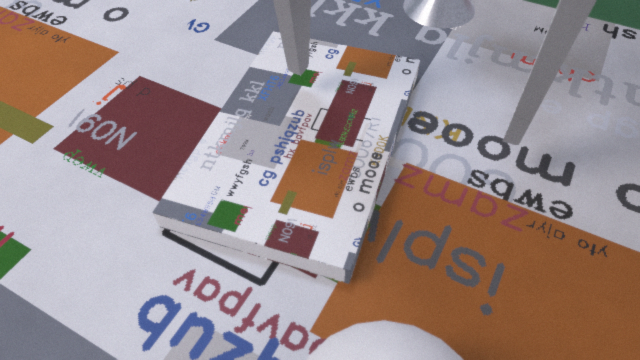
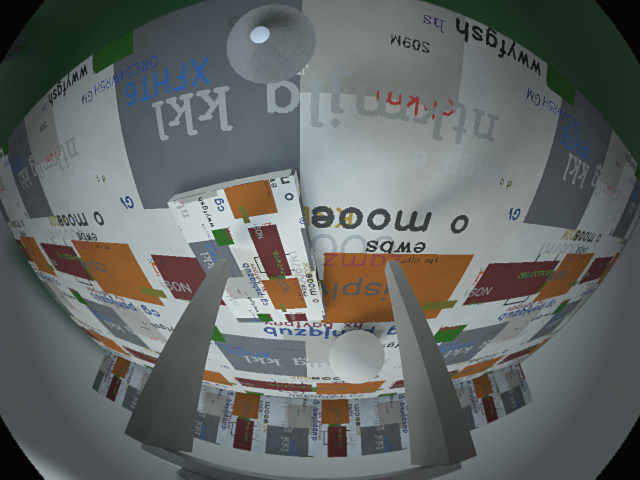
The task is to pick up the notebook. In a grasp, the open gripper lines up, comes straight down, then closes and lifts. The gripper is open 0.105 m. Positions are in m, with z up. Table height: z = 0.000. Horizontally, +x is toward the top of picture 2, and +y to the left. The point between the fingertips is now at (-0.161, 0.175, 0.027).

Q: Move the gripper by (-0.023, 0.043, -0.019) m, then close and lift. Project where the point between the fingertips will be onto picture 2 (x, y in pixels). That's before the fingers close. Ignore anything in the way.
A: (254, 268)

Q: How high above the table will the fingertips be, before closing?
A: 0.008 m

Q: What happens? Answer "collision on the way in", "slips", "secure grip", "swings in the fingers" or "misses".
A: secure grip
